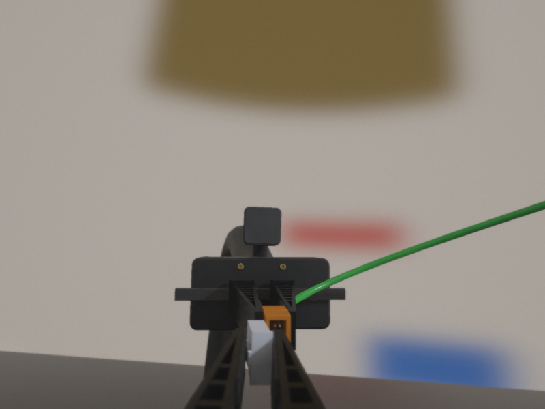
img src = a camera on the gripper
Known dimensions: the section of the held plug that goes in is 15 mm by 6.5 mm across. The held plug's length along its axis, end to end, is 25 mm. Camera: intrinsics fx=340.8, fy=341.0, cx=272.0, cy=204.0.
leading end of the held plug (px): [254, 339]
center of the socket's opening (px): [277, 339]
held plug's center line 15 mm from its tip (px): [258, 349]
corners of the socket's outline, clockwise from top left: [269, 320], [286, 319], [286, 359], [269, 359]
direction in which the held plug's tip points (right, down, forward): [-0.14, 0.15, 0.98]
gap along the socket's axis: 0.5 mm
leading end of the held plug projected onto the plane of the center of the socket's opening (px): [254, 339]
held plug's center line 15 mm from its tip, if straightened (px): [256, 350]
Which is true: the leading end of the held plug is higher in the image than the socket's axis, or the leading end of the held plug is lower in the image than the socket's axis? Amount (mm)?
0.3 mm higher
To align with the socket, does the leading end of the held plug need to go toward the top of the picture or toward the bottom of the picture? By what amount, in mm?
0.3 mm down
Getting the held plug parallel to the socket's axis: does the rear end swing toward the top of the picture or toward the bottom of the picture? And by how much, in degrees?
1 degree down
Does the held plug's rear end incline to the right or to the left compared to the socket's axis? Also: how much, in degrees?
3 degrees right
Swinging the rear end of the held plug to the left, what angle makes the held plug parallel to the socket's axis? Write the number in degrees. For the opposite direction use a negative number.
3
